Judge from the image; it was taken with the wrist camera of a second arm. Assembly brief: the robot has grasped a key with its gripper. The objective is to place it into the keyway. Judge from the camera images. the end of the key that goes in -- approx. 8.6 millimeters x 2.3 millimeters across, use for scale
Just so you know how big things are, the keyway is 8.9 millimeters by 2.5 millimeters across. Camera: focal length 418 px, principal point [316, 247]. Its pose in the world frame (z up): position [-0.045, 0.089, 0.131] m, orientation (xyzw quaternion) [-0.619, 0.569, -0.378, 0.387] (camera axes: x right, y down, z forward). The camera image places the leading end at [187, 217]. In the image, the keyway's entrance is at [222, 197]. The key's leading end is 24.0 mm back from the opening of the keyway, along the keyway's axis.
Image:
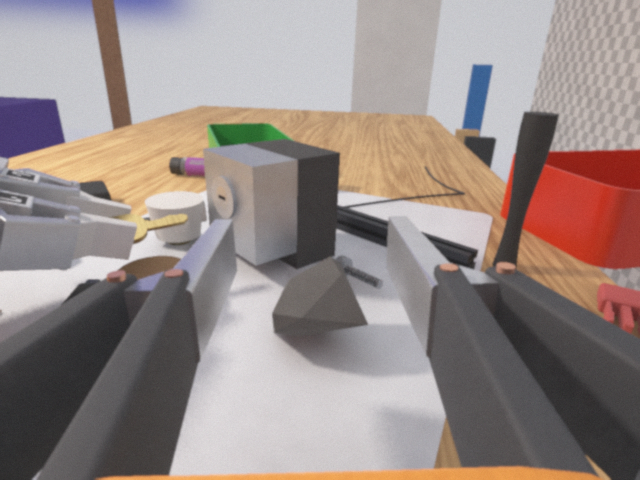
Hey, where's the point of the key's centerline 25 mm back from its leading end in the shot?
[143, 226]
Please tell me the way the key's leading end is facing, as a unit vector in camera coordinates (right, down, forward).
[0.88, -0.23, 0.42]
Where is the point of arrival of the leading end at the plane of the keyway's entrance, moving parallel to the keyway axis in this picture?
[222, 209]
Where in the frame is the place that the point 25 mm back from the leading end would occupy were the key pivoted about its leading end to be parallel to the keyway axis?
[145, 226]
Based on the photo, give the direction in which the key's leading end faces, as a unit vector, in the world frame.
[0.54, -0.84, 0.06]
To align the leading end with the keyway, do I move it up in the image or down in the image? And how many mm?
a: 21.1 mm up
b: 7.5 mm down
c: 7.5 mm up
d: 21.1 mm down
c
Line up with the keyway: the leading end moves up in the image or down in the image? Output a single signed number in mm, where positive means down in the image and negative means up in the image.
-7.5
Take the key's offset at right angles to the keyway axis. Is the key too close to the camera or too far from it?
Too far
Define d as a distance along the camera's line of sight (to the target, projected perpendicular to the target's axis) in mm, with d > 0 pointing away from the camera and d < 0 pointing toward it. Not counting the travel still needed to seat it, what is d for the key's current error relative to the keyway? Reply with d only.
3.1
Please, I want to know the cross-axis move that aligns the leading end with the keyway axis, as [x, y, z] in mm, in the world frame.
[-0.2, -0.2, 8.1]
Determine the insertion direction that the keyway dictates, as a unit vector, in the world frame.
[0.70, -0.71, 0.00]
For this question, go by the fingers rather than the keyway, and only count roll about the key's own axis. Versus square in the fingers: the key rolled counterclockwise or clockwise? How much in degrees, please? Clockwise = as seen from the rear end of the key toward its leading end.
Can't tell exactly from this view: probably between 34° clockwise and 1° clockwise. I'd look again from closer, or from another side.
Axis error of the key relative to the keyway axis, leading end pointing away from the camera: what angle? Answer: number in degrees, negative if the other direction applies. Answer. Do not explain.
-12
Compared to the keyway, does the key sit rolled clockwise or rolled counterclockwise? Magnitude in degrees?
Unclear from this view: somewhere between 42° clockwise and 10° clockwise. A closer look or another angle would help.
